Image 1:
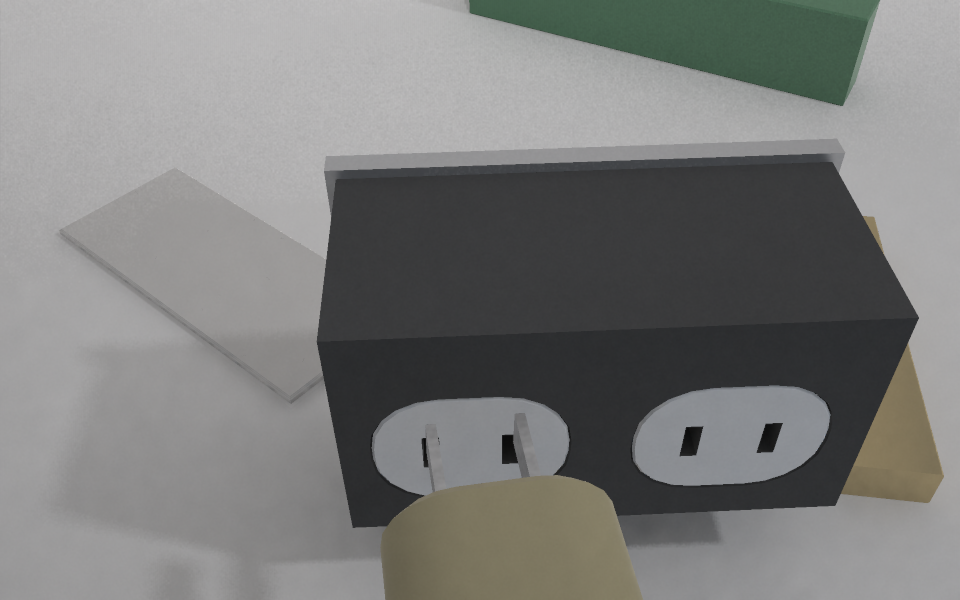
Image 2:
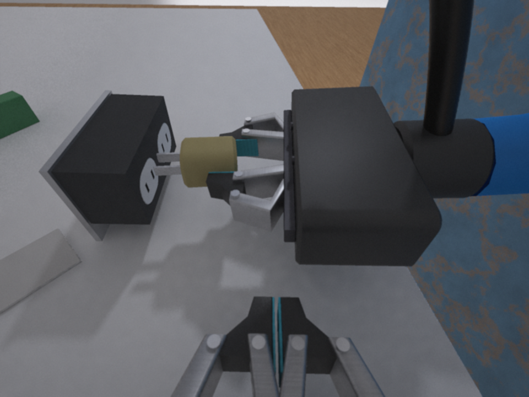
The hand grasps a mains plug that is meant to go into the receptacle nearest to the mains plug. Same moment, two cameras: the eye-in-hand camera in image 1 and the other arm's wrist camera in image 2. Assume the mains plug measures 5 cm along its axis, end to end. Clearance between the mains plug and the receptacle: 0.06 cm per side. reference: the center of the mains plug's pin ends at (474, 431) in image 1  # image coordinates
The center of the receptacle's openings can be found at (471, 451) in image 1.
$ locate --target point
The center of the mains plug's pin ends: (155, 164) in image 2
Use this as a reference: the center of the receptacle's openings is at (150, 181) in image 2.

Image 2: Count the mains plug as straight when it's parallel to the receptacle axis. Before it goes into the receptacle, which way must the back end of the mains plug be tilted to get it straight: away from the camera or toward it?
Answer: The back end must be tilted 5° toward the camera.
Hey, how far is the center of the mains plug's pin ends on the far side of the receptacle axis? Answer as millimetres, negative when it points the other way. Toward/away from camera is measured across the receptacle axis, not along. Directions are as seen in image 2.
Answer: -10
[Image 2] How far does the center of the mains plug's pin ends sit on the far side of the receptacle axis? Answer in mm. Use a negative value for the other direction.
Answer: -10
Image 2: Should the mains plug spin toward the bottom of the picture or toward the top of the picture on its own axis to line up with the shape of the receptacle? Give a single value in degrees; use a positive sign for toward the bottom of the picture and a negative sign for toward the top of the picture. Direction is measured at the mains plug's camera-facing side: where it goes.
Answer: 1
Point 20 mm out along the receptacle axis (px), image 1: (476, 562)
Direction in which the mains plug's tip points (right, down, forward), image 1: [-0.16, -0.68, 0.71]
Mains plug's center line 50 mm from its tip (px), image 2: (236, 160)
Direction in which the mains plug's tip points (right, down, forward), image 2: [-0.99, 0.06, -0.12]
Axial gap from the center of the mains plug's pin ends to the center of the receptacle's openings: 7 mm
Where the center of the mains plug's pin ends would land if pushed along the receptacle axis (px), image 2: (143, 163)
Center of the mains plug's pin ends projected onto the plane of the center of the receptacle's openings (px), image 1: (472, 391)
